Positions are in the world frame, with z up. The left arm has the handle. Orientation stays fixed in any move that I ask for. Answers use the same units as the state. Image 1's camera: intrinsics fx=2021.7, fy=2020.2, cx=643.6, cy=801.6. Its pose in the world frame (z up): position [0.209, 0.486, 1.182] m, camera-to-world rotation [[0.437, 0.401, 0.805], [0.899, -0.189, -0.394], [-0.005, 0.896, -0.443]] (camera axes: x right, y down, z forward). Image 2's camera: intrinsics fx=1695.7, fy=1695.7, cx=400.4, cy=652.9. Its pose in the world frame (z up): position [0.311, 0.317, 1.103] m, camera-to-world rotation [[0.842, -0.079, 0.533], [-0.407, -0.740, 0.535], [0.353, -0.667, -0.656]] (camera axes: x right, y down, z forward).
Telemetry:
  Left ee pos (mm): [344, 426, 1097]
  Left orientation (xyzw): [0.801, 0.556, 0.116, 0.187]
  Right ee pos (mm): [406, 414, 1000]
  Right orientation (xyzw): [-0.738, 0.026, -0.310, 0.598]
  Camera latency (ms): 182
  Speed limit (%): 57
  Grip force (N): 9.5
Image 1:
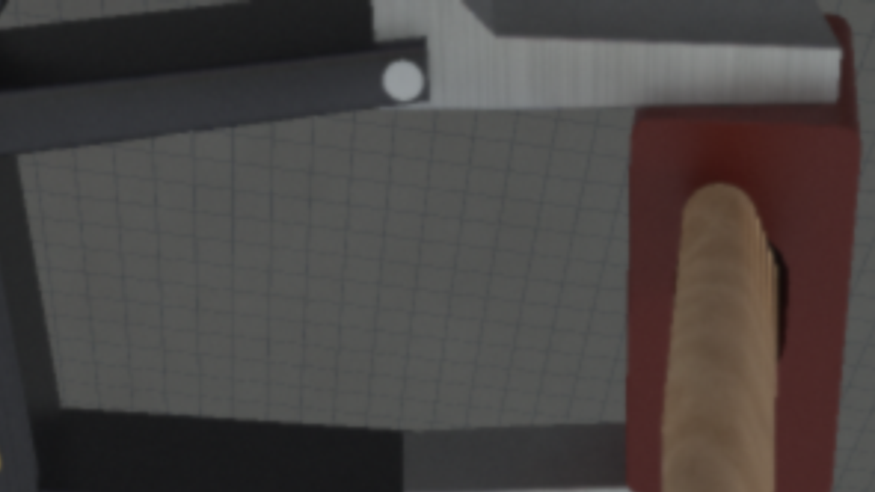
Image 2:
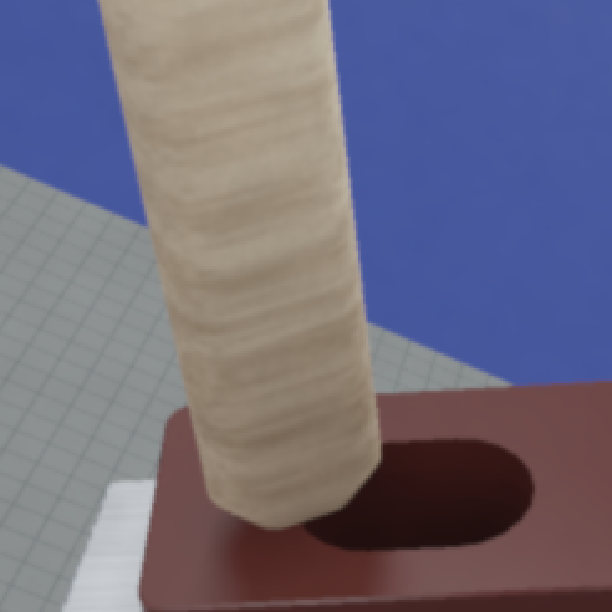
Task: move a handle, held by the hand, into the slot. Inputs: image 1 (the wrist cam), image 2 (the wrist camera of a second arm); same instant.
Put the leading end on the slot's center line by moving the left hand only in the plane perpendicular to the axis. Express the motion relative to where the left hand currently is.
[8, -4, 4]
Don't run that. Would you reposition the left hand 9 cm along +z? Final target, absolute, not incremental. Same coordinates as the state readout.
[344, 426, 1187]
